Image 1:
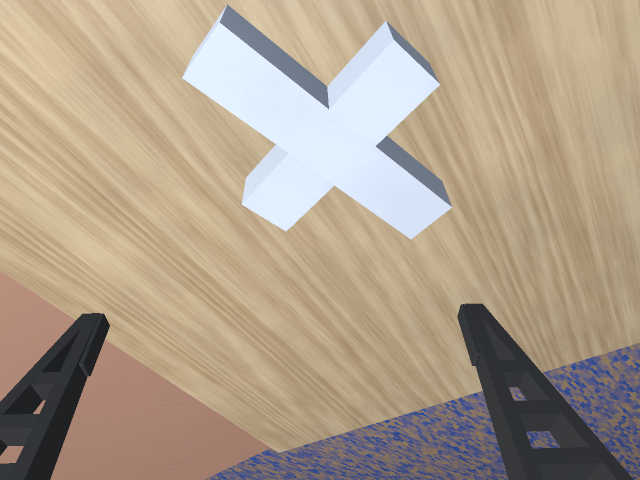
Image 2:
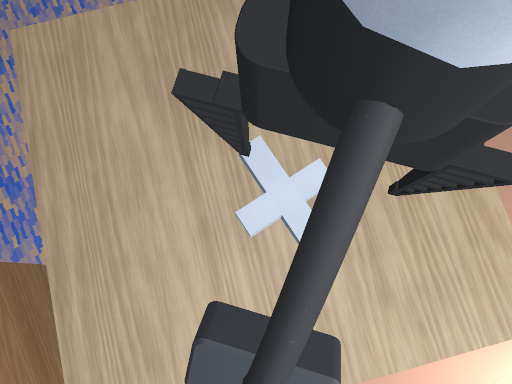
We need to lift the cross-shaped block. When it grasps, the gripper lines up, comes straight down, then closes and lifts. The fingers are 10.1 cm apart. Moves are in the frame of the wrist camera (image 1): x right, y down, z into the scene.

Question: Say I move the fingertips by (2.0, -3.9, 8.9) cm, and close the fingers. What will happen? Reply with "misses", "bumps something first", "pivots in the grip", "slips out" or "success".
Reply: slips out
